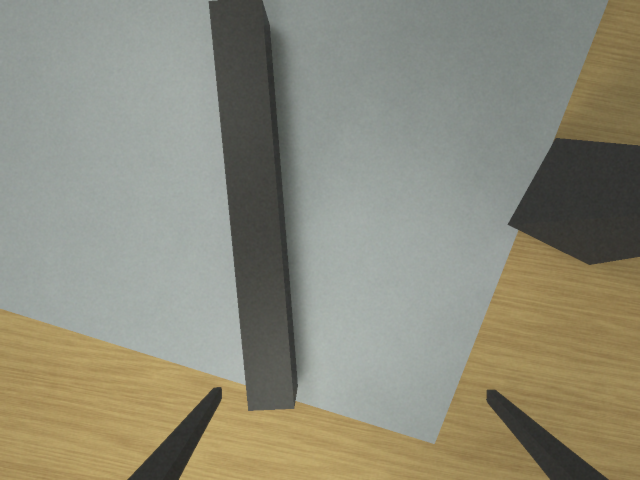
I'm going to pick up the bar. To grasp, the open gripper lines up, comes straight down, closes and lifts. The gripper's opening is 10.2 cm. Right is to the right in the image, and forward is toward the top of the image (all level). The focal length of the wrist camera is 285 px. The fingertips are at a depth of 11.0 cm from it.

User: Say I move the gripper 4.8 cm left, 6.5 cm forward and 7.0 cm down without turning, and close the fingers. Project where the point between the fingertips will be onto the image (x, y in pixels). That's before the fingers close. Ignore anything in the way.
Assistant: (264, 220)

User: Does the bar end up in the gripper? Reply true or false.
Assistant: true
